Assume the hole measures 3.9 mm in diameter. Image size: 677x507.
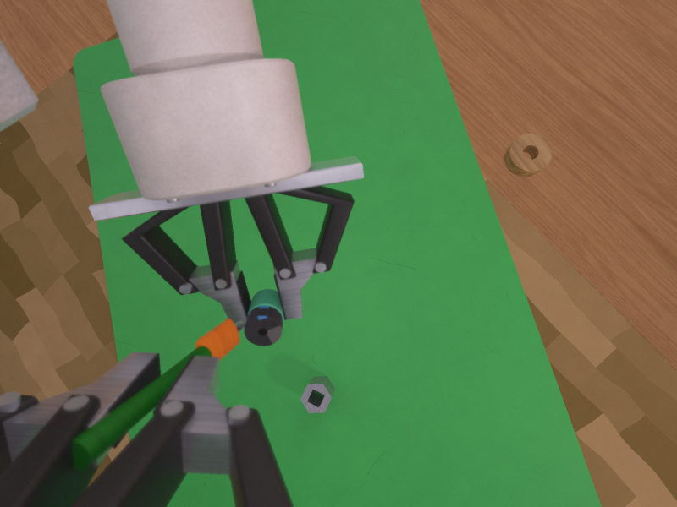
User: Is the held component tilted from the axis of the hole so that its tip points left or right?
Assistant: right
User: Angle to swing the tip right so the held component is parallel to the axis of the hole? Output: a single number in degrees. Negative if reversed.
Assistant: -19
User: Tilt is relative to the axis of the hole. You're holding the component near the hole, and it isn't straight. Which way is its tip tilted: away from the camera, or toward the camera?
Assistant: away
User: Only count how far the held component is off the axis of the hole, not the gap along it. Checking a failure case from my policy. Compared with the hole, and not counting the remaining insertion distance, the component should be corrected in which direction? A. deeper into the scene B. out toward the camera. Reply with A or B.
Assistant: A
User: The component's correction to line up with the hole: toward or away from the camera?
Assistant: Away
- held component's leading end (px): (240,324)
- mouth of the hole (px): (262,332)
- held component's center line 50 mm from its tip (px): (153,394)
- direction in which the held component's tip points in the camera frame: [0.18, -0.16, 0.97]
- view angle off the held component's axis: 34 deg
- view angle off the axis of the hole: 38 deg
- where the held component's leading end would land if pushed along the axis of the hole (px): (241,322)
